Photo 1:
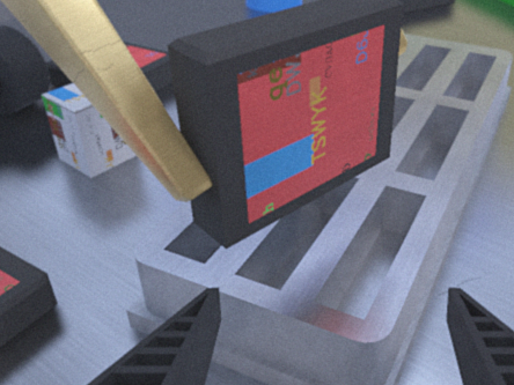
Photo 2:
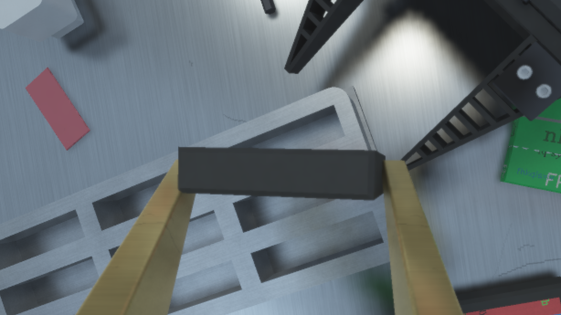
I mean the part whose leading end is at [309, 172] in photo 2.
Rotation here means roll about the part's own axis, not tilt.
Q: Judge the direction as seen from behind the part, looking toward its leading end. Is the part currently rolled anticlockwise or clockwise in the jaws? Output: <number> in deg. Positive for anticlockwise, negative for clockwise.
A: -1
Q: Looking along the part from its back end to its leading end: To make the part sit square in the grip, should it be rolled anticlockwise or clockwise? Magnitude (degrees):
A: Anticlockwise, 1°
